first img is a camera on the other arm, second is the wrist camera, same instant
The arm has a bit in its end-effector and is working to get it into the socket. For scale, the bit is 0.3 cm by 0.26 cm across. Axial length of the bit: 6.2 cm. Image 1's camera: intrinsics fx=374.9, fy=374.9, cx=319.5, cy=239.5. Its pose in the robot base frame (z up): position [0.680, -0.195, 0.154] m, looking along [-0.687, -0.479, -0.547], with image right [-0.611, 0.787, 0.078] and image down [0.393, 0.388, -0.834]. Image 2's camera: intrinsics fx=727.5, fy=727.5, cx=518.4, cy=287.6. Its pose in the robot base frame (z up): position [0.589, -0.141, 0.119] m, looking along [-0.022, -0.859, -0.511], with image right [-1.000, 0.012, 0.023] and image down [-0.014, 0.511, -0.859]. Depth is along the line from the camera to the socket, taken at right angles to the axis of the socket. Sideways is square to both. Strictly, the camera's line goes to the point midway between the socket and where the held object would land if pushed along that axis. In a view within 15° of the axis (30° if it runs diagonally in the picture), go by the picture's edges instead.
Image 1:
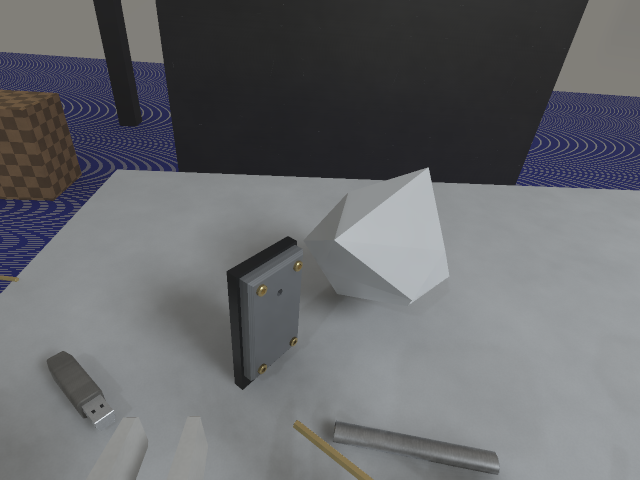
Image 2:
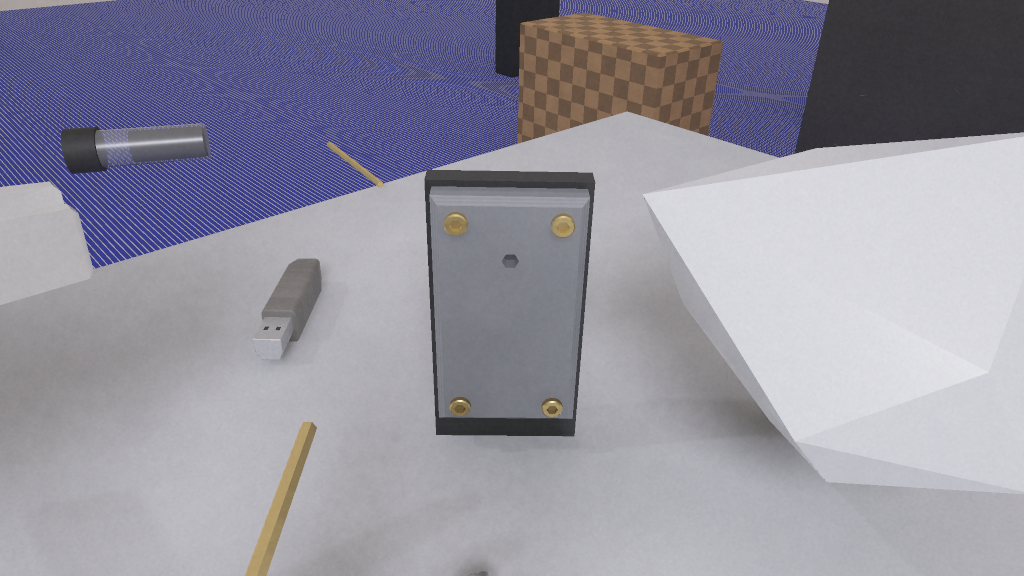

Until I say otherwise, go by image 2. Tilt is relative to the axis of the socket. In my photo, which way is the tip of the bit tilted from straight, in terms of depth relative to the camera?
Away from the camera
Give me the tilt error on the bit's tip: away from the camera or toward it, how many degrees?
Away from the camera, 2°
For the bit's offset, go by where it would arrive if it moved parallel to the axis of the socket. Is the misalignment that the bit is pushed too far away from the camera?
Yes
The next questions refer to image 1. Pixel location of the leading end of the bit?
(295, 423)
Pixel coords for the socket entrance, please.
(279, 292)
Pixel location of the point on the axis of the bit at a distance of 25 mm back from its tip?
(357, 472)
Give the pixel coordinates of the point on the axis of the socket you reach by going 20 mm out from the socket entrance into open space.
(315, 314)
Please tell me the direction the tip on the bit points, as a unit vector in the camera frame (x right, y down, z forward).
[-0.79, -0.36, 0.49]
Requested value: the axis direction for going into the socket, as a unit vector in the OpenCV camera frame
[-0.79, -0.39, 0.48]
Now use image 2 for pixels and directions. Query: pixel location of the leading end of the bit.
(308, 427)
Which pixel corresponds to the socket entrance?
(510, 261)
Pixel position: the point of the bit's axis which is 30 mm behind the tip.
(258, 567)
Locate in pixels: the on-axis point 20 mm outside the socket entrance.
(510, 311)
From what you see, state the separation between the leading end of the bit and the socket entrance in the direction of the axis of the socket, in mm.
40.3 mm
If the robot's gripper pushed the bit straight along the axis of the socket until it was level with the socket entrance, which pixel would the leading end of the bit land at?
(351, 305)
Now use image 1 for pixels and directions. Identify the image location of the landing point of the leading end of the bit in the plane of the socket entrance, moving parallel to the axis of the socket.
(217, 359)
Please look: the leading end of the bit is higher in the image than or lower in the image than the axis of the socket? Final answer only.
Lower
